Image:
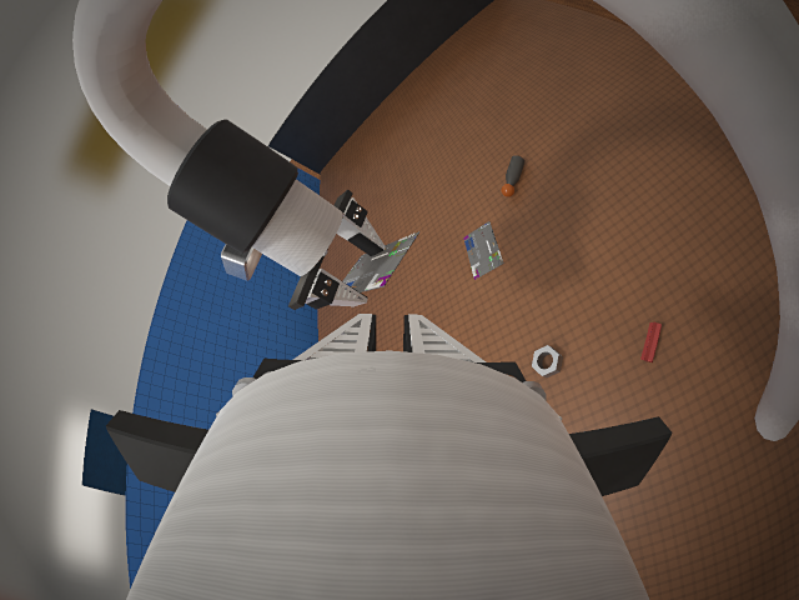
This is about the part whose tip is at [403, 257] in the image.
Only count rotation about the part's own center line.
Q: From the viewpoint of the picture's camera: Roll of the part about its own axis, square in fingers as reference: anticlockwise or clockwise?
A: Clockwise
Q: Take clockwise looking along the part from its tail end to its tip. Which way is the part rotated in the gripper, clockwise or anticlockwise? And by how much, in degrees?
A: 12 degrees anticlockwise
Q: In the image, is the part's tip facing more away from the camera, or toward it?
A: Toward
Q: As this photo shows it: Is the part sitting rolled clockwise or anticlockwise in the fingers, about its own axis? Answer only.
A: Clockwise
